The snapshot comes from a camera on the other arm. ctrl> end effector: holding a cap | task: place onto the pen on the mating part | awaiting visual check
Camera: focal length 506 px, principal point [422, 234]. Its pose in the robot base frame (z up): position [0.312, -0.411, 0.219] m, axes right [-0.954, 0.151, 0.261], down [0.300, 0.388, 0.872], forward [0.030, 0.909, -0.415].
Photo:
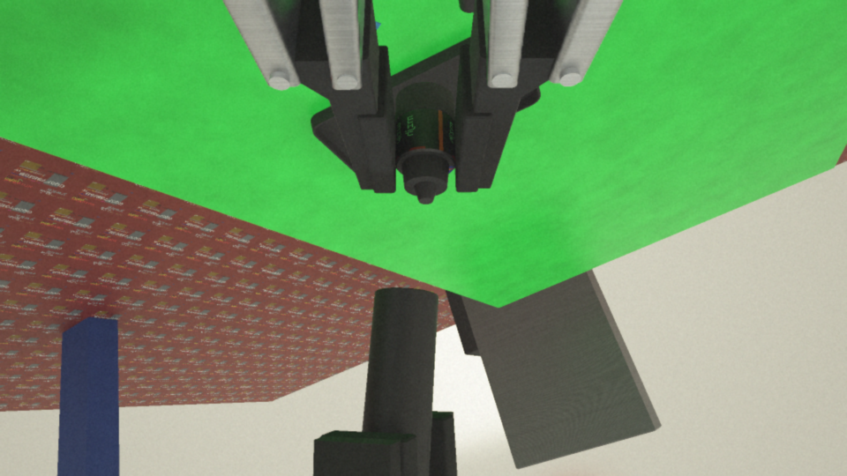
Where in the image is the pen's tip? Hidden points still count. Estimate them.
[425, 201]
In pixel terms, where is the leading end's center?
[406, 293]
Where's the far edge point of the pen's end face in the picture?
[425, 204]
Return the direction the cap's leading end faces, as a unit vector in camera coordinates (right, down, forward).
[0.06, -0.95, 0.30]
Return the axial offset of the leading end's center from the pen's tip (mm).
29.5
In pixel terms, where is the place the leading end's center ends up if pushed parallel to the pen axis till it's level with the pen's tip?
[407, 204]
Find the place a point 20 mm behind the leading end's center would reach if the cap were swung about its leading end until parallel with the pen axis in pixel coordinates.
[406, 362]
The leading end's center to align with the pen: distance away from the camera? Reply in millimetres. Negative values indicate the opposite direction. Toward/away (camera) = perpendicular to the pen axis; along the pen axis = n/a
-2.2
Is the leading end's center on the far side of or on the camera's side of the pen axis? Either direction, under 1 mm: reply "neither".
Far side
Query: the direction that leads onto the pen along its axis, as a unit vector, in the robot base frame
[-0.26, 0.00, -0.97]
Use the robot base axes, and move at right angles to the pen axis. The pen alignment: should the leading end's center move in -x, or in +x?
-x
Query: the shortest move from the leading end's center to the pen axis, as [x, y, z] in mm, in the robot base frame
[-6.0, -1.2, 1.6]
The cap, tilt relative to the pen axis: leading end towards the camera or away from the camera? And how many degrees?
6 degrees towards
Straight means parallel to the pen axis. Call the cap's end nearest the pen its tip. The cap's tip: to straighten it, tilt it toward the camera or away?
Away, by 6°.
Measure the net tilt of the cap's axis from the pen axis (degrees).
7
